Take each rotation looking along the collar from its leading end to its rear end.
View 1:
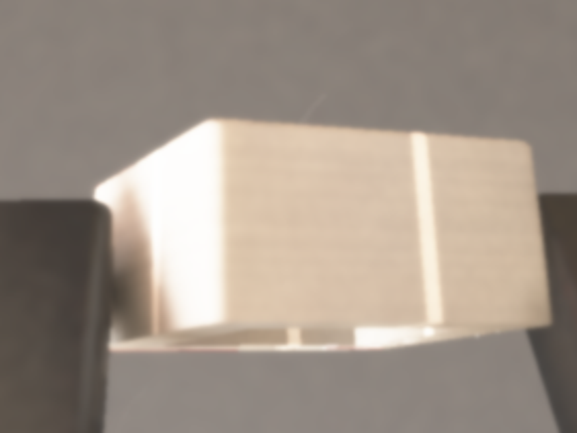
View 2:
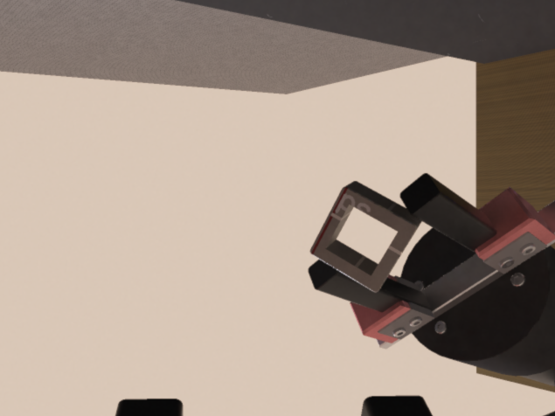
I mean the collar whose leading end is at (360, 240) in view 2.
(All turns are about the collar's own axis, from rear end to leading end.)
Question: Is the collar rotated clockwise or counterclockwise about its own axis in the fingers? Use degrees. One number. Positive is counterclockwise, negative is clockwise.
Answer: 21
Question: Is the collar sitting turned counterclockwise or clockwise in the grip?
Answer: Counterclockwise
